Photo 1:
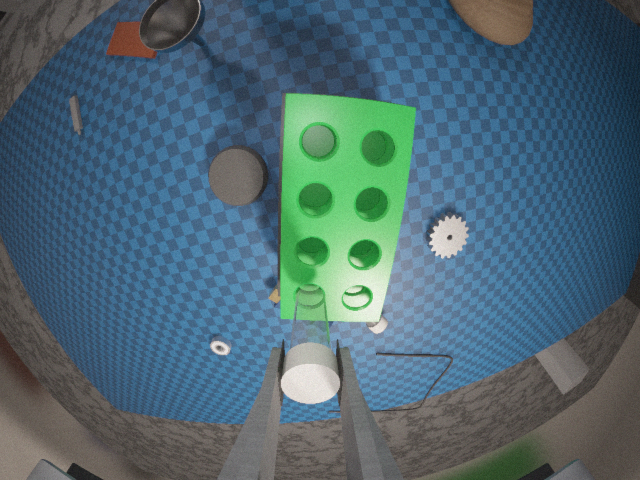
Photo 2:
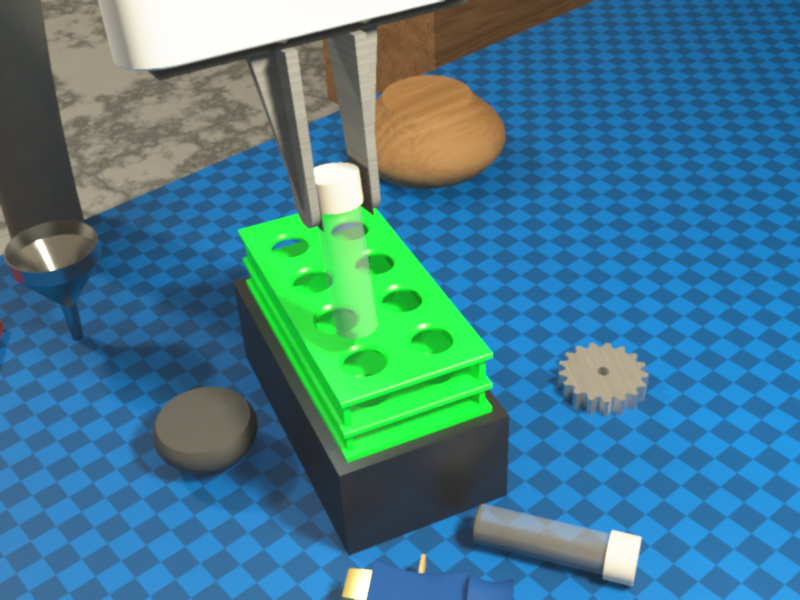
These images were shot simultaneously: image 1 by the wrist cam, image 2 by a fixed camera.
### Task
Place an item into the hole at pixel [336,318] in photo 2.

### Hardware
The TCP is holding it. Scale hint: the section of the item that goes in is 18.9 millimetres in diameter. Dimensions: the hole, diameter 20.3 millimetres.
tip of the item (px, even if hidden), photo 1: [310, 298]
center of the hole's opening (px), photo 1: [312, 252]
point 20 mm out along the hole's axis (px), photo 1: [312, 268]
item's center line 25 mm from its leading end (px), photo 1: [310, 318]
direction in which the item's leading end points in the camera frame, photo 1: [0.00, -0.24, 0.97]
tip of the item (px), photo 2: [356, 329]
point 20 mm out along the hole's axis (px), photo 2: [333, 285]
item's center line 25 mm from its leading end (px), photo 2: [349, 281]
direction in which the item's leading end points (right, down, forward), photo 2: [0.12, 0.86, 0.49]
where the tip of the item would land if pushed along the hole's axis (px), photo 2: [358, 350]
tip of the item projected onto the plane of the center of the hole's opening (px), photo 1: [310, 287]
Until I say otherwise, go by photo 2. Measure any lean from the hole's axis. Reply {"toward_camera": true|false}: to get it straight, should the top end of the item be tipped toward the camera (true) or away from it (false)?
{"toward_camera": true}
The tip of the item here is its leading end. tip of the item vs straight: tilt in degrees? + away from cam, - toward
-8.9°
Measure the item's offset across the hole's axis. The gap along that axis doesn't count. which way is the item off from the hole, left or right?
right
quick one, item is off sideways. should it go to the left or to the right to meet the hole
to the left
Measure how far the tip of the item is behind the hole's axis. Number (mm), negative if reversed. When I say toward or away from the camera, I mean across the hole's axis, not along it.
-25.2
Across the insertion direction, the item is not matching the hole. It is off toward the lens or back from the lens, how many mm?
Toward the lens, 25.2 mm.
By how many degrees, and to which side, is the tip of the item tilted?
3.5° to the right
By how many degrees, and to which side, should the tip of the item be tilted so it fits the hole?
3.5° to the left
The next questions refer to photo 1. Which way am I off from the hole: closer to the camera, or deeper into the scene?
Deeper into the scene.
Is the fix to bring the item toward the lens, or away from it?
Toward the lens, 26.7 mm.
